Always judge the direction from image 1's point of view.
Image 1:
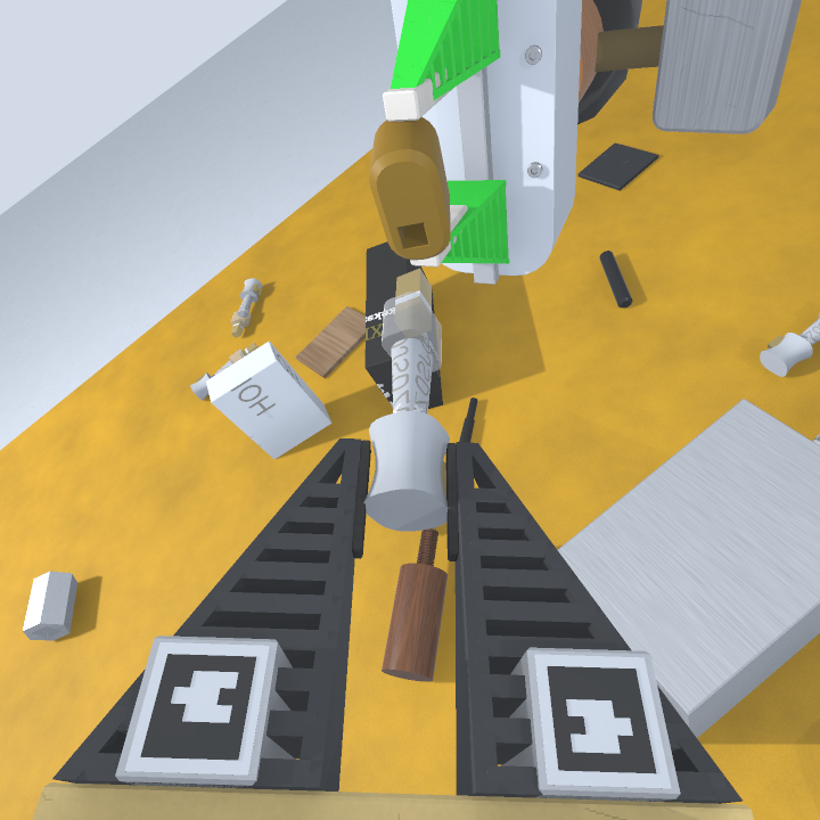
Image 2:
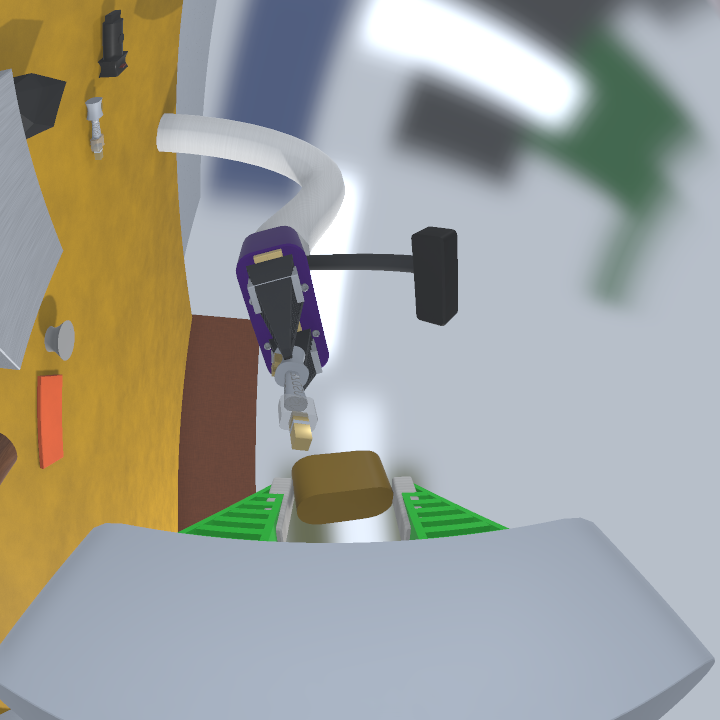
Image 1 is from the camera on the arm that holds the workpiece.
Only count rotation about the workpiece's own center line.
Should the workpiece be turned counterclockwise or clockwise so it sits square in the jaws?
clockwise
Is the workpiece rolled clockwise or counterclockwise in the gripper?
counterclockwise
